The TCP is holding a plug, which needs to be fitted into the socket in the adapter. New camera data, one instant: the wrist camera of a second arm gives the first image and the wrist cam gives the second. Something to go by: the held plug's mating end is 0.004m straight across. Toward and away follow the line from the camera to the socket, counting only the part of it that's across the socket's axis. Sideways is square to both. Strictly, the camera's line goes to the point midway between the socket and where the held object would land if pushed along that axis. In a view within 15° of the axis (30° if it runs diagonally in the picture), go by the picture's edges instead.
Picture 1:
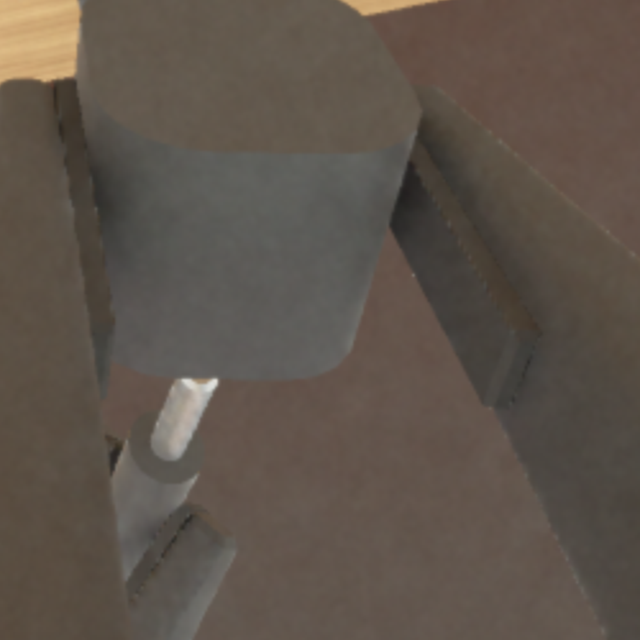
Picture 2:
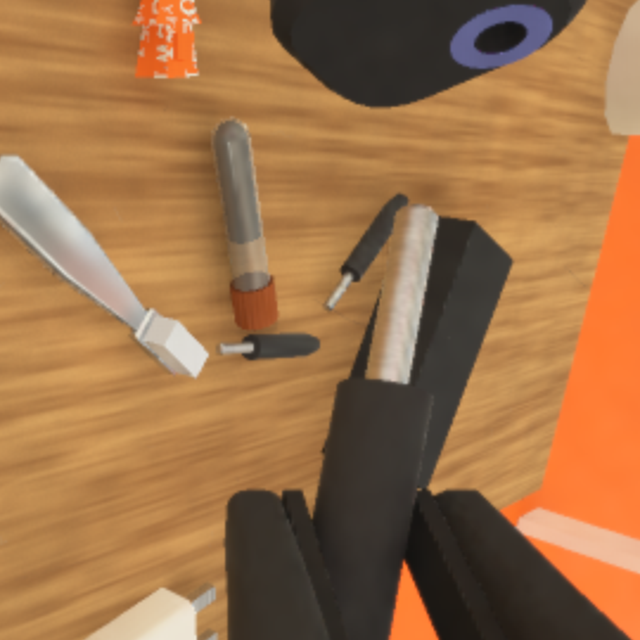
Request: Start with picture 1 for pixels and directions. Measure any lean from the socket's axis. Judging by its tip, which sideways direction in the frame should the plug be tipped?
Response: Left

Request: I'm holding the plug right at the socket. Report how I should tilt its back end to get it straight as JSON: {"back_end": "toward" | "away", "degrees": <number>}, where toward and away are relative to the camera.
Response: {"back_end": "toward", "degrees": 12.0}

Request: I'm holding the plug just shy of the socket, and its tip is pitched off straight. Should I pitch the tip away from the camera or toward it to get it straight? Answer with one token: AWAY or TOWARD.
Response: AWAY

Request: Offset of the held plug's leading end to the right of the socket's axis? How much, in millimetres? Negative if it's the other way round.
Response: -5.7

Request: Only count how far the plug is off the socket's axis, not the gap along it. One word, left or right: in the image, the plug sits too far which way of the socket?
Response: left

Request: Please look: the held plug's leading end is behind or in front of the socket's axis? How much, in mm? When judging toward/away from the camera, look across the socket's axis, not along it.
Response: Behind, 6.6 mm

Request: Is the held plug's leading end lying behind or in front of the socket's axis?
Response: Behind
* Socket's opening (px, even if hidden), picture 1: (274, 319)
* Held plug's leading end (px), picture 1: (199, 372)
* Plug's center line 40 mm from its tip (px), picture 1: (133, 518)
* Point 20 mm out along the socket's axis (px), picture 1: (240, 462)
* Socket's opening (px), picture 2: (500, 37)
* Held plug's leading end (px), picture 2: (417, 210)
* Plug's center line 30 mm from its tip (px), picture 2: (361, 515)
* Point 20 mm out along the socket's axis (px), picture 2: (519, 229)
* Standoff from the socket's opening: 16.3 mm
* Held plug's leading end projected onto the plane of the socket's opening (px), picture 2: (406, 59)
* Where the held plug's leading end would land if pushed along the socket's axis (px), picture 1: (222, 255)

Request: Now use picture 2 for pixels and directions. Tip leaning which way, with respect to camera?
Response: Toward the camera.

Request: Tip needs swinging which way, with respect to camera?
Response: Away from the camera.
